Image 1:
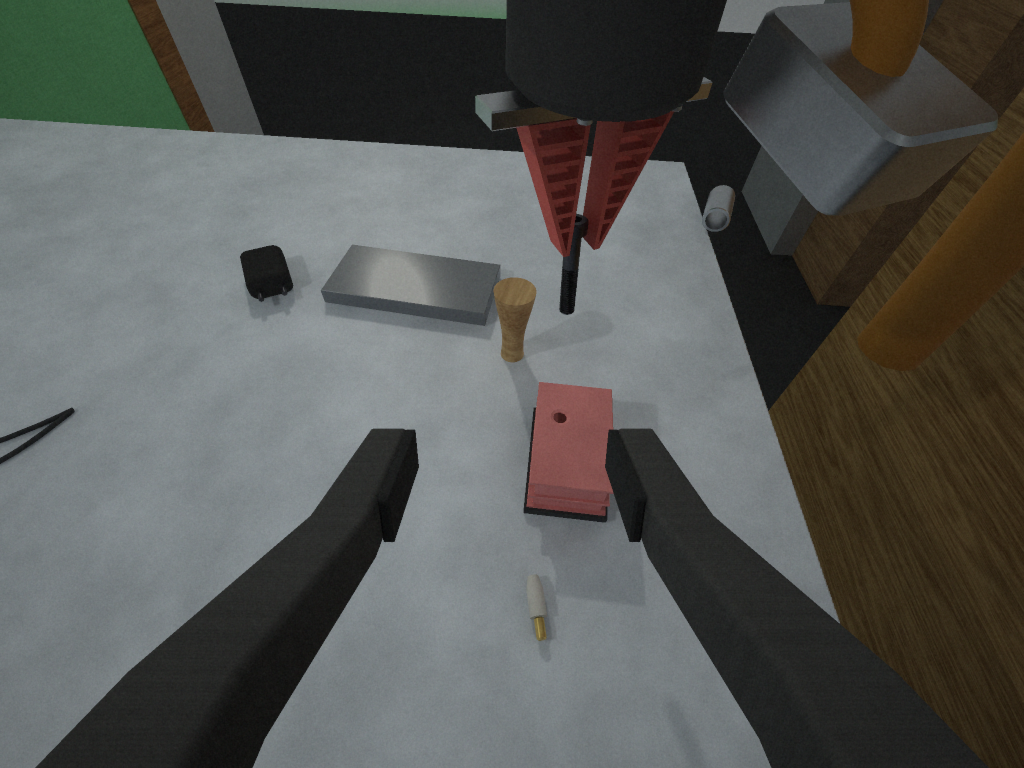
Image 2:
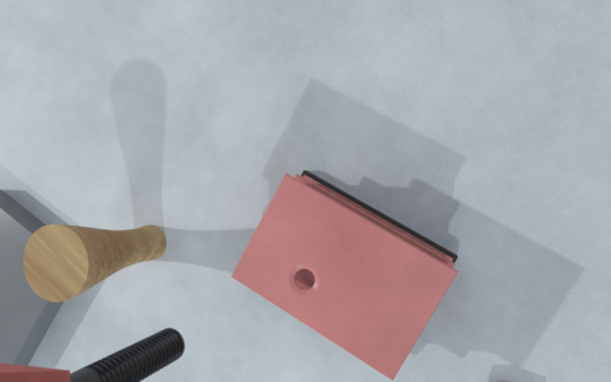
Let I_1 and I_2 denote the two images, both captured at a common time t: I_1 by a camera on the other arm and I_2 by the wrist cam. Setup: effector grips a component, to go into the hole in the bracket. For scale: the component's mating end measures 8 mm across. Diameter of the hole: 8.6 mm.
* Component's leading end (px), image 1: [566, 310]
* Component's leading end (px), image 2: [171, 343]
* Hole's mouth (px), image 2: [303, 279]
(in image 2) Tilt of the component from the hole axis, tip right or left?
Right
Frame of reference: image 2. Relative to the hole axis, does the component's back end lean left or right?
Left
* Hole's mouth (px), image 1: [560, 416]
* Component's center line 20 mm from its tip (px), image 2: [109, 376]
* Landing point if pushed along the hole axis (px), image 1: [551, 402]
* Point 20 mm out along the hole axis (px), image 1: [564, 397]
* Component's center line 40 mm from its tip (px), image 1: [572, 238]
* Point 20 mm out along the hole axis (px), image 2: [289, 291]
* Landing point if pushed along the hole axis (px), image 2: [274, 278]
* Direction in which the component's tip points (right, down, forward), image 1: [0.01, 0.70, 0.71]
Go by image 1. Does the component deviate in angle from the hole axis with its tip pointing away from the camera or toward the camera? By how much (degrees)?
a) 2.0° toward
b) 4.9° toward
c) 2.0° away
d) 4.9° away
b
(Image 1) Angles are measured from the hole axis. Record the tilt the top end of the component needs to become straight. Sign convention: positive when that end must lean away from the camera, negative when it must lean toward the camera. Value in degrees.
-4.9°
